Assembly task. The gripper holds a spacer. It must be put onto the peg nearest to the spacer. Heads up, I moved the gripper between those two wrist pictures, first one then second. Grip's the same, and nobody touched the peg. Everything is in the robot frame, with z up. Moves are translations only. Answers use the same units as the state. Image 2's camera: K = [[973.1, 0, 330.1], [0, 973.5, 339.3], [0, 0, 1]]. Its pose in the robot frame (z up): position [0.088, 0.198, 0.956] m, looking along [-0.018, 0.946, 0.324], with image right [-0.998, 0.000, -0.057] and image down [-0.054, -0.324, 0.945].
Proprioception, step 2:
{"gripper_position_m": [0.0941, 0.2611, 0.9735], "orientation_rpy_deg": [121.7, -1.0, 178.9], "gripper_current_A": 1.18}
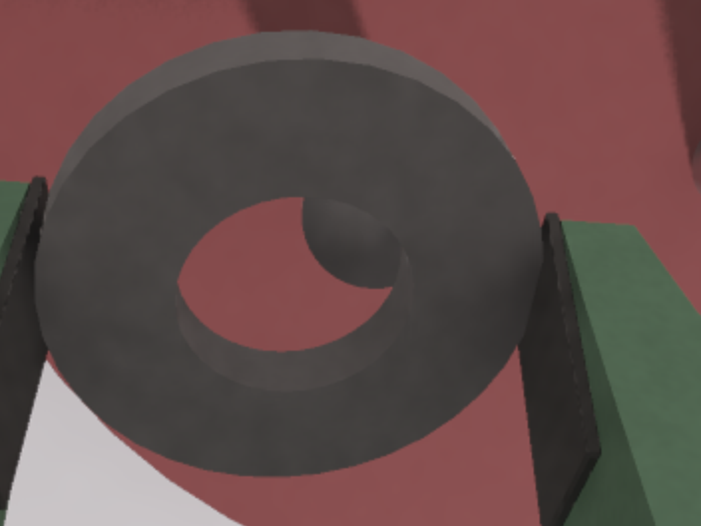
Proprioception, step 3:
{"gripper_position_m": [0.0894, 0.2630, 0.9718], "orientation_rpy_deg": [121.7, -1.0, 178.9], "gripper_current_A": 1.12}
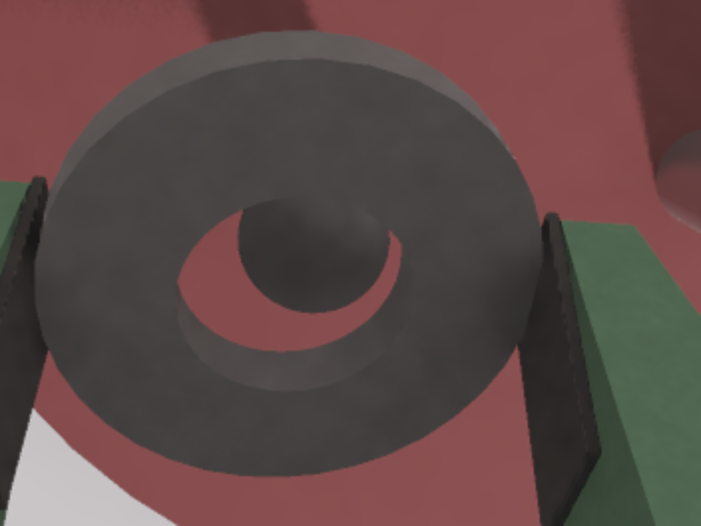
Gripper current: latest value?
1.12 A

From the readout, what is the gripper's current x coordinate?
0.0894

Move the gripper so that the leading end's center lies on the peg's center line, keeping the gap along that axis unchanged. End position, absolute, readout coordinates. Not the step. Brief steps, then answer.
Now at [0.0894, 0.2630, 0.9718]
Move by [-0.0017, 0.0000, 0.0004]
x: 0.0894 - 0.0017 = 0.0877
y: 0.2630 + 0.0000 = 0.2630
z: 0.9718 + 0.0004 = 0.9722
So: [0.0877, 0.2630, 0.9722]

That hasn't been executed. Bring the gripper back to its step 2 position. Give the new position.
[0.0941, 0.2611, 0.9735]

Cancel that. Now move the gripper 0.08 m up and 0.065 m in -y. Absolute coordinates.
[0.0894, 0.1980, 1.0518]
